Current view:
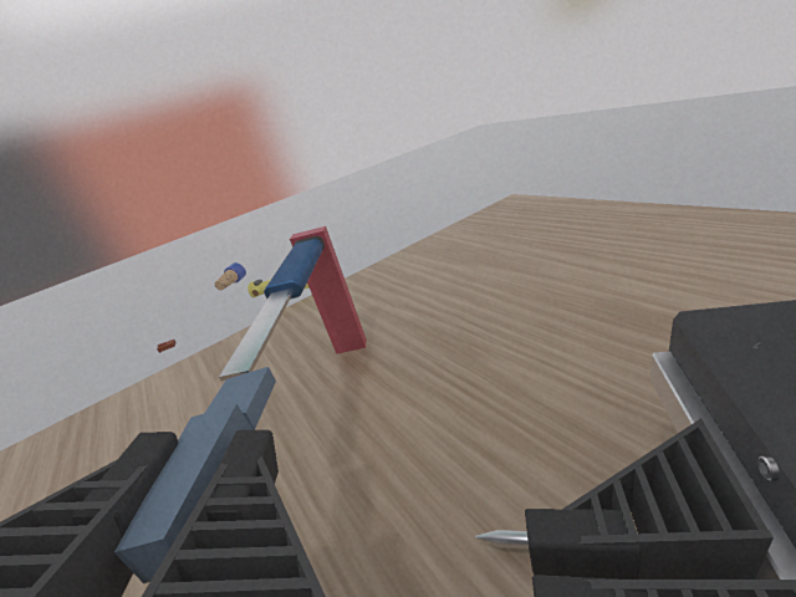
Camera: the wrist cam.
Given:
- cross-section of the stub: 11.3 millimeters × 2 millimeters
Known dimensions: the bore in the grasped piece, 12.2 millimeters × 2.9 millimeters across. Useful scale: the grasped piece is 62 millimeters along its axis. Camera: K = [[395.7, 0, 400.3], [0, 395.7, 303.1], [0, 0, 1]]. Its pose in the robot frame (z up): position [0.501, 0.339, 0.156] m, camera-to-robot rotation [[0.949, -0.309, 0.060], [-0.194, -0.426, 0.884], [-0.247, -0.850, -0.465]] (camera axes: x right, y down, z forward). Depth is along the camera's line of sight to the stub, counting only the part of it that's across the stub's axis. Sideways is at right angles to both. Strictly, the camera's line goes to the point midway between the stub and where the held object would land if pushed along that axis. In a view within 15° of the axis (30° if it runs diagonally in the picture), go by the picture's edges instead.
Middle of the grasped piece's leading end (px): [251, 380]
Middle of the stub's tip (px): [234, 375]
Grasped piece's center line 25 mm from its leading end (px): [224, 430]
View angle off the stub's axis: 44.1 deg
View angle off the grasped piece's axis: 37.6 deg
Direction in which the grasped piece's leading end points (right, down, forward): [-0.04, -0.39, 0.92]
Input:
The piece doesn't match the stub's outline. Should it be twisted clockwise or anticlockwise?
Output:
clockwise
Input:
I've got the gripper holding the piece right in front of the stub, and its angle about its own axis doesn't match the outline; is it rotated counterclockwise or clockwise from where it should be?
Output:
It's rotated 3.3° counterclockwise from where it should be.
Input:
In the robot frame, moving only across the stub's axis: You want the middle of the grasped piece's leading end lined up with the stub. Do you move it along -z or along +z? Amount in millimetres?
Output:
+z, 0.6 mm
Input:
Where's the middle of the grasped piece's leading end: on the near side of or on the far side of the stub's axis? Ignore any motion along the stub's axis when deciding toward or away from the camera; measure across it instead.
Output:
Near side
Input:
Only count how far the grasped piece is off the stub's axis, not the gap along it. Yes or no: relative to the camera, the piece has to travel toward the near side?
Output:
No
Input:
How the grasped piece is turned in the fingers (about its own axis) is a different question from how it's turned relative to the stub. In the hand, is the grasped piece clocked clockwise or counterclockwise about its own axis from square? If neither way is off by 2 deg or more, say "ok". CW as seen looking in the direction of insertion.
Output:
Counterclockwise
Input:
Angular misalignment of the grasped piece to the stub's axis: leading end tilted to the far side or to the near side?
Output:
Far side
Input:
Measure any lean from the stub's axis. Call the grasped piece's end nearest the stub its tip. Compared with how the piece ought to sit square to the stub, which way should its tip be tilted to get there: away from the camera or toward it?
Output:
Toward it
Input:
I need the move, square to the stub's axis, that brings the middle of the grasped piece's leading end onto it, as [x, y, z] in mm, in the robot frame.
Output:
[-7.2, 1.5, 0.6]
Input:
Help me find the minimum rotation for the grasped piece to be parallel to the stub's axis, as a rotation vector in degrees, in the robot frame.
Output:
[5, -1, -4]
